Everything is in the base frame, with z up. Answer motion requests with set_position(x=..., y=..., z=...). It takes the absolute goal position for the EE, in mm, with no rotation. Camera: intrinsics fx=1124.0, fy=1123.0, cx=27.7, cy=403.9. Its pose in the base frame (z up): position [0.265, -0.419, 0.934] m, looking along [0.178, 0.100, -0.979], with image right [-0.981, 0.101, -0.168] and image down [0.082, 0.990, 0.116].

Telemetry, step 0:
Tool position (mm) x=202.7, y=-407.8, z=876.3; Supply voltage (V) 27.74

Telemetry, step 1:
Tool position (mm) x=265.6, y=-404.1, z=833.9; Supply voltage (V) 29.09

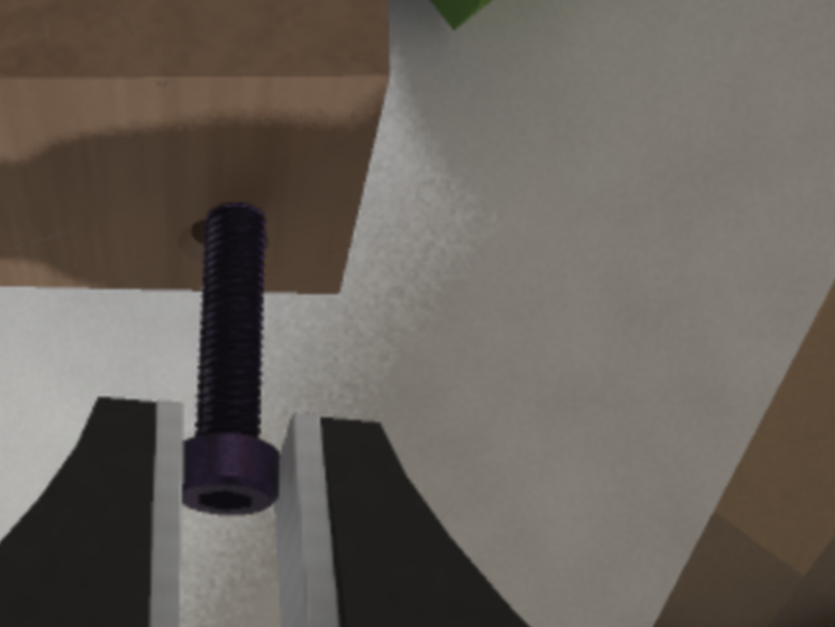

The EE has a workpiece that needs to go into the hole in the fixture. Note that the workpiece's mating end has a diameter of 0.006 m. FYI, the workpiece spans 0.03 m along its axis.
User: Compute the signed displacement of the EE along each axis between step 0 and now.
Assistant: x=62.9, y=3.7, z=-42.4
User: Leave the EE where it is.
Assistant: set_position(x=265.6, y=-404.1, z=833.9)
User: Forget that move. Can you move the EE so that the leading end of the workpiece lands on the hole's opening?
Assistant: set_position(x=267.0, y=-402.0, z=829.8)
